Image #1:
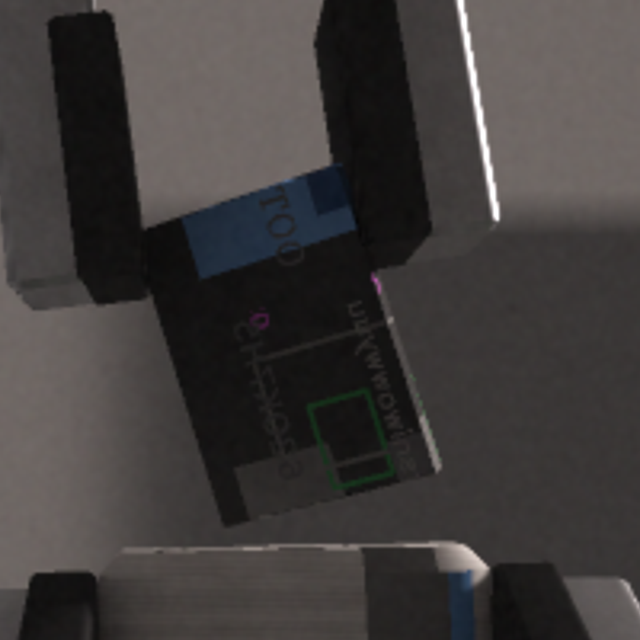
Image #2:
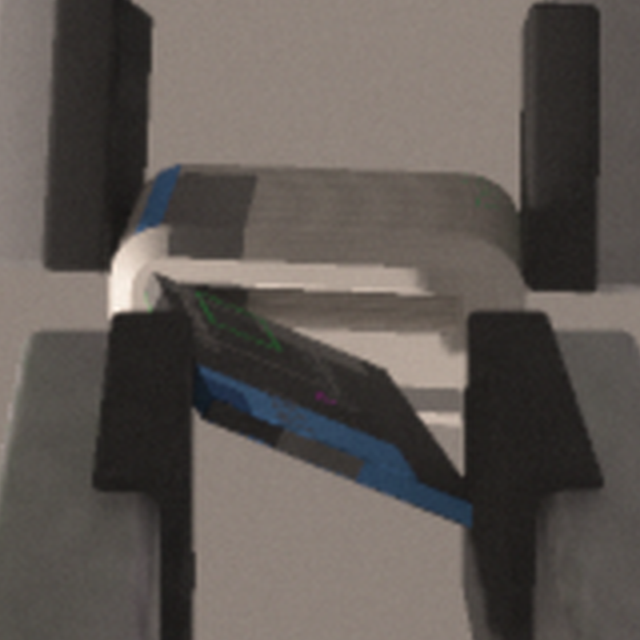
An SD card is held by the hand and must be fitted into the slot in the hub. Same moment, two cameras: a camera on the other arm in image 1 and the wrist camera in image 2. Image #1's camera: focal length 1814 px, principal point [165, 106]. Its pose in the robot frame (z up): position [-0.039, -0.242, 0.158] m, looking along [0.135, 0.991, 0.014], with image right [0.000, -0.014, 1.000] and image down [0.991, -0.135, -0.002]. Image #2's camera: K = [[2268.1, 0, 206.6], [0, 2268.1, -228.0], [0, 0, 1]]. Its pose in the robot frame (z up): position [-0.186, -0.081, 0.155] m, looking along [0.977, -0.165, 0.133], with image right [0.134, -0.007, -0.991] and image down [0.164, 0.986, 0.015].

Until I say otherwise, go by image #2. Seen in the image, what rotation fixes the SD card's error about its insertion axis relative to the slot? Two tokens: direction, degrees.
anticlockwise 25.9
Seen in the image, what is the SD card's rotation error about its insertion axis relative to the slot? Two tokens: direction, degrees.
clockwise 25.9
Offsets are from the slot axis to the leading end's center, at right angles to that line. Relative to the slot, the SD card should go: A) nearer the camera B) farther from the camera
A
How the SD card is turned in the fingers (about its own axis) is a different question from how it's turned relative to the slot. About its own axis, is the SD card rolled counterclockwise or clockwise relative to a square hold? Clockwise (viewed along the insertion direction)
clockwise
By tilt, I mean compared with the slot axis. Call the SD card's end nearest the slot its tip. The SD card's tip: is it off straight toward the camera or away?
Away, by 8.3°.
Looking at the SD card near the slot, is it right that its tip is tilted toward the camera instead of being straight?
No
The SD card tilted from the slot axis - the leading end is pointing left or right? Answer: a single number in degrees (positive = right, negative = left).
-15.0
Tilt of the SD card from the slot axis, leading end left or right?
left
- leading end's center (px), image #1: [331, 499]
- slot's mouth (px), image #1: [284, 548]
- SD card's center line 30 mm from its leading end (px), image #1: [240, 216]
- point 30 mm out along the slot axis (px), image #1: [274, 251]
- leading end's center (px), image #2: [265, 330]
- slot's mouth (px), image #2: [321, 308]
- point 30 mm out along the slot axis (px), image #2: [297, 462]
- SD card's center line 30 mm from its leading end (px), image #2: [339, 454]
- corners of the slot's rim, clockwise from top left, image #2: [187, 286], [457, 297], [457, 330], [187, 318]
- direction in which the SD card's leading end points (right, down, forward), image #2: [-0.17, -0.08, 0.98]
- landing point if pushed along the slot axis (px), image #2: [269, 308]
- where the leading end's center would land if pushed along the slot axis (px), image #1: [332, 547]
